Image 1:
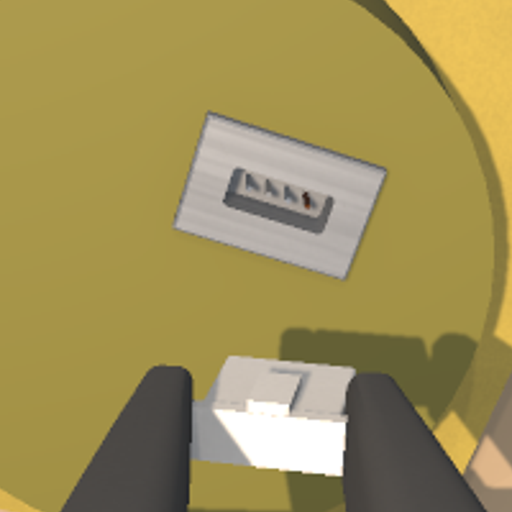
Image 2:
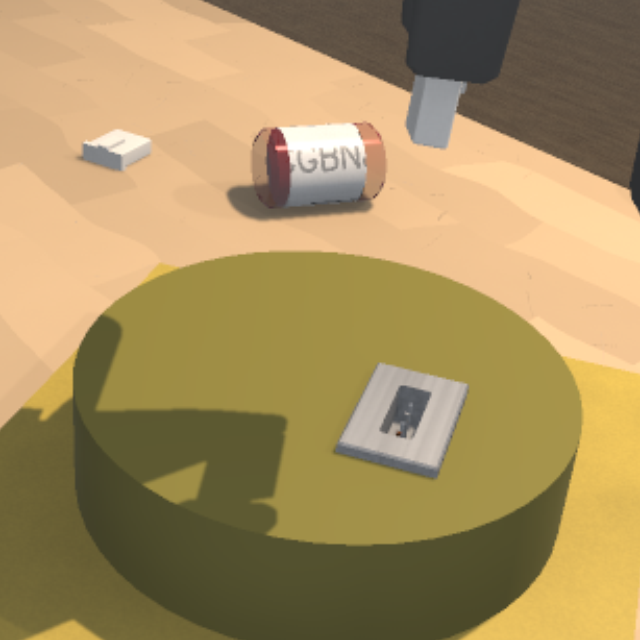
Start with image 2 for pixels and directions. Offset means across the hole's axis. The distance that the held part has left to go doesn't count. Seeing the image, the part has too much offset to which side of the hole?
The left
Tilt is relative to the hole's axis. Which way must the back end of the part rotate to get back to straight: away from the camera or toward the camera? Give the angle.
Toward the camera, 12.1°
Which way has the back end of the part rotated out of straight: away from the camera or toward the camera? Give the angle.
Away from the camera, 12.1°
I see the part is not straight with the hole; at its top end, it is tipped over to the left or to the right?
It is tipped to the right.
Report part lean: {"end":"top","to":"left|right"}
{"end":"top","to":"right"}
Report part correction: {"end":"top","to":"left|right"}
{"end":"top","to":"left"}
